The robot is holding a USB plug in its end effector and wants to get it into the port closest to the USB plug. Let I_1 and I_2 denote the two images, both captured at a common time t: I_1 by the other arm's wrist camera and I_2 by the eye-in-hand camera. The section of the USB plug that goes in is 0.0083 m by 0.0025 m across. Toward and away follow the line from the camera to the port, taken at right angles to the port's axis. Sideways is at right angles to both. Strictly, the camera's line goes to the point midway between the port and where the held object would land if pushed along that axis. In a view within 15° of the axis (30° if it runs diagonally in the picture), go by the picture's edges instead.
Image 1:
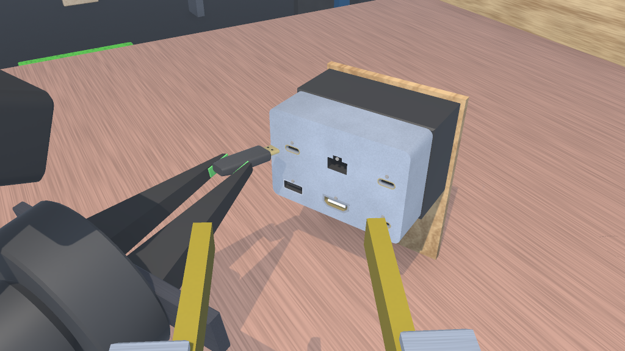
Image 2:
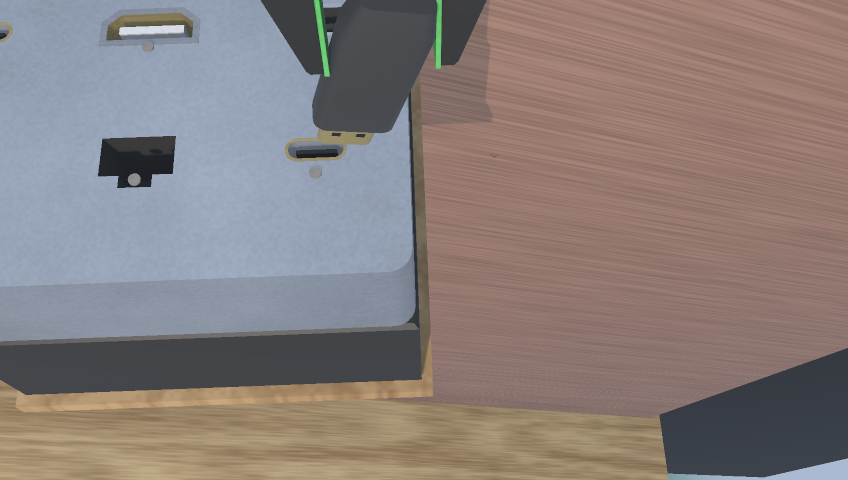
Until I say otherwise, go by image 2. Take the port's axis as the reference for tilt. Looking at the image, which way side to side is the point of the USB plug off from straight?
Left
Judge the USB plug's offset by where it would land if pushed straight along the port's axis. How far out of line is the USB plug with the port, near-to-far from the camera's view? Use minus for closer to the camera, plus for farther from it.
-4 mm
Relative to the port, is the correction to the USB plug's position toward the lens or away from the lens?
Away from the lens
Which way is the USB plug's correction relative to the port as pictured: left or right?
Left
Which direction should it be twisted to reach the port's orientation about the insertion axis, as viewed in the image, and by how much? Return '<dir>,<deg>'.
clockwise,3
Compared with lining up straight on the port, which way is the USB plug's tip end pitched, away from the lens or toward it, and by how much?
Away from the lens, 6°
